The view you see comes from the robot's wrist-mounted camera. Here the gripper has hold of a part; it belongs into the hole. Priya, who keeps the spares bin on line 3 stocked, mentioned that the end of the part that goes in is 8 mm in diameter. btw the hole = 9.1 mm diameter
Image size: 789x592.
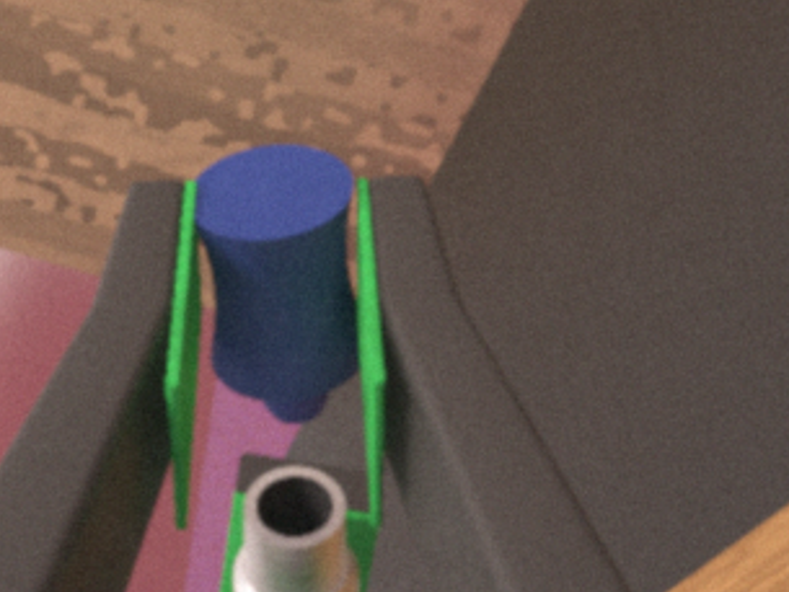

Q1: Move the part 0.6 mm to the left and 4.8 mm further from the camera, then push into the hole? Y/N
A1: No. That move goes the wrong way. Tilt the part's back end 5° to the right and 3° nearer to the camera, pivoting on its leading end. Move the part 0.6 mm to the left and 4.8 mm nearer to the camera. Then push it straight in.
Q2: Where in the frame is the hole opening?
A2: (294, 505)
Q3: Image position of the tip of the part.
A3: (297, 404)
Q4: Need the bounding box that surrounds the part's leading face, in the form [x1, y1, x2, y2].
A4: [270, 386, 324, 424]
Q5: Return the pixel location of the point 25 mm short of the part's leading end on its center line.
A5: (274, 223)
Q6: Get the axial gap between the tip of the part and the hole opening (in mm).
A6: 10.6 mm
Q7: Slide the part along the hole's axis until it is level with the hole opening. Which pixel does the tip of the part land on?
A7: (298, 473)
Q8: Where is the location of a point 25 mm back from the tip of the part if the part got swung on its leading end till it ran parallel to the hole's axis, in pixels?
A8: (294, 228)
